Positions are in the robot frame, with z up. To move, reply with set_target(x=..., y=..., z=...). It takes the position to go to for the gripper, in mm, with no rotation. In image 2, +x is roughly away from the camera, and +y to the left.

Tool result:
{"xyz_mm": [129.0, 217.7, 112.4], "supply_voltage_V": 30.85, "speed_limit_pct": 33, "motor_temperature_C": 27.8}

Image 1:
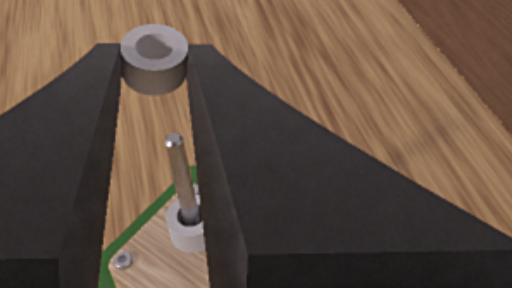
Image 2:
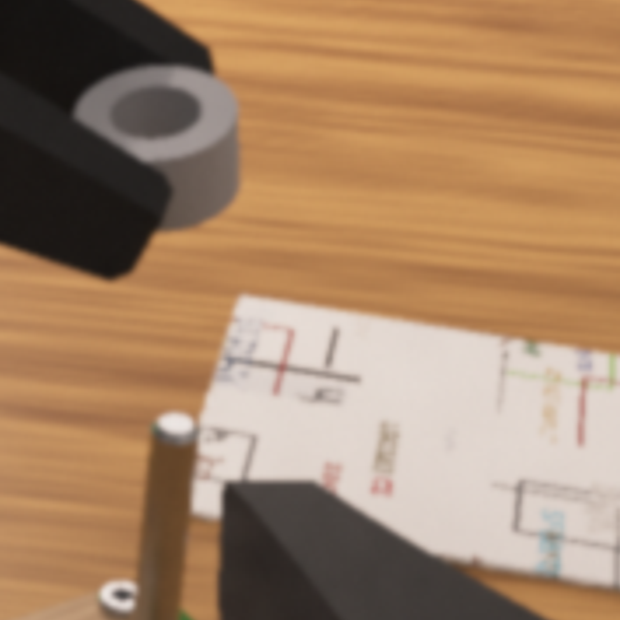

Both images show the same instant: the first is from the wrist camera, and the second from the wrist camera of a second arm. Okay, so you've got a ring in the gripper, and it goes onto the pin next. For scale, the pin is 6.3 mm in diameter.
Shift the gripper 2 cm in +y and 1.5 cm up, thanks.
set_target(x=129.0, y=237.7, z=127.4)
